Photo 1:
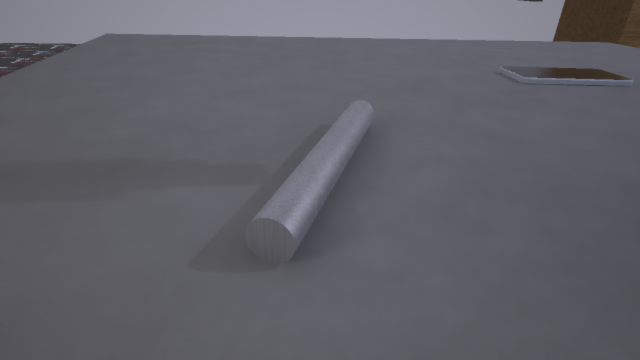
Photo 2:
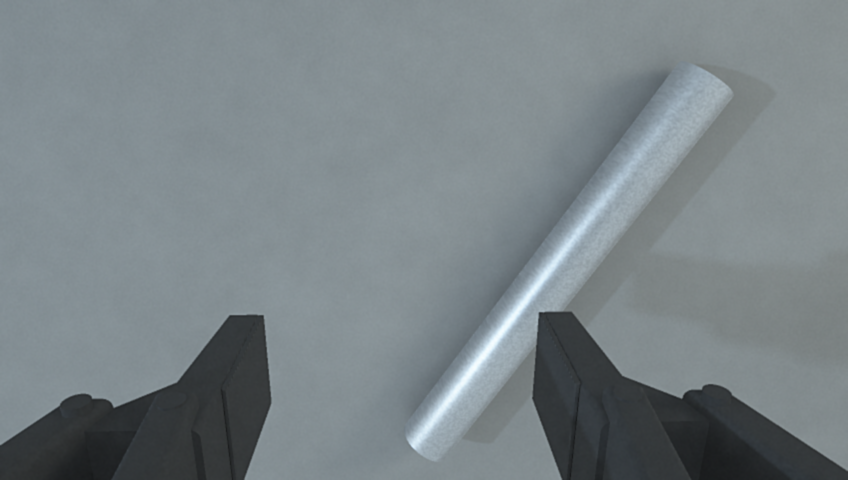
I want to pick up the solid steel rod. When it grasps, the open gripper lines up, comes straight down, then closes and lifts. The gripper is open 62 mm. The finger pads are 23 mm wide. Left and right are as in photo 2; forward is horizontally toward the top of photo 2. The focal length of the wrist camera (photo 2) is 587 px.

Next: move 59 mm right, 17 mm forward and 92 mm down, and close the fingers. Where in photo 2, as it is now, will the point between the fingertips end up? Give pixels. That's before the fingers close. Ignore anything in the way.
(559, 189)

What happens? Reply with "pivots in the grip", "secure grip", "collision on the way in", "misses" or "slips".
collision on the way in

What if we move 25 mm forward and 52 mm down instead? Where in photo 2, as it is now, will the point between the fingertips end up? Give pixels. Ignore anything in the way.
(401, 197)

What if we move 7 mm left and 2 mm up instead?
(372, 363)

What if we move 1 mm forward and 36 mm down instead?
(402, 292)
